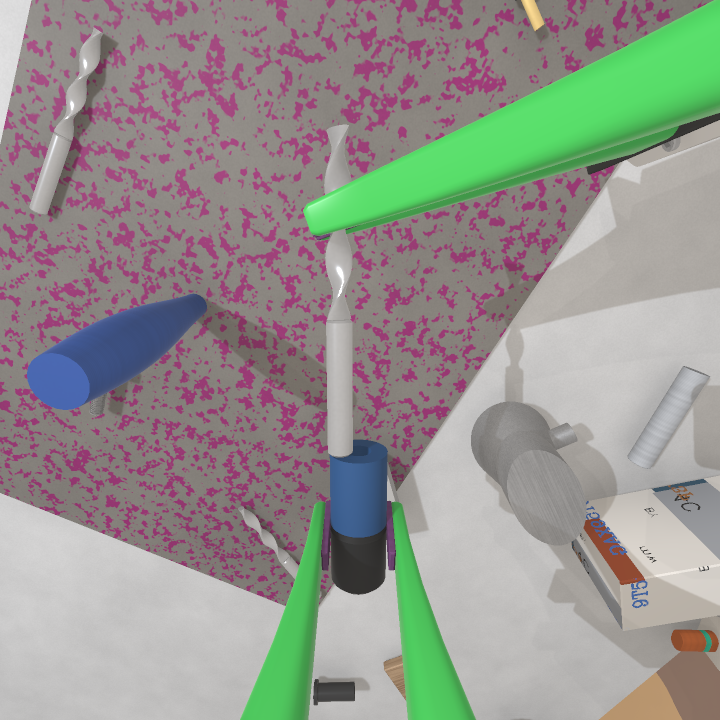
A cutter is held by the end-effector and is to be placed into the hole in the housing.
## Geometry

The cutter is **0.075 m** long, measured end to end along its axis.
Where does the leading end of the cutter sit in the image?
x=340, y=453
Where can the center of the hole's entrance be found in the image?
x=358, y=450
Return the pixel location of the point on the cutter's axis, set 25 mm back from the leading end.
x=339, y=355
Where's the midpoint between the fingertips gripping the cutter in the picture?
x=310, y=225
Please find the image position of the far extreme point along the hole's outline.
x=358, y=445
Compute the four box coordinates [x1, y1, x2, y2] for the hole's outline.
[345, 445, 371, 456]
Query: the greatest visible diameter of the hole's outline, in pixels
25
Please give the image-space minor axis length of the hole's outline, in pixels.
11
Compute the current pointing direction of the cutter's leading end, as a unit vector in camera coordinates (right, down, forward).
[0.00, 0.98, 0.20]
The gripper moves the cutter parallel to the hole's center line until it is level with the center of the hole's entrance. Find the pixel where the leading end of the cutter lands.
x=340, y=453
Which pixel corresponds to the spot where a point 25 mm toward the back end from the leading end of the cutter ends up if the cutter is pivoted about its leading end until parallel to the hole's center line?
x=339, y=355
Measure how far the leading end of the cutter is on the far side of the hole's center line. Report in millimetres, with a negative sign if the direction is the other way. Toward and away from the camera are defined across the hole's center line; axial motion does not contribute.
-1.8
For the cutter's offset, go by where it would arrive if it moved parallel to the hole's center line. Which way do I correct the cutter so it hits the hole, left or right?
right
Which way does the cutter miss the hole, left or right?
left
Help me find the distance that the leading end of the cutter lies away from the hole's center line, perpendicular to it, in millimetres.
5.0
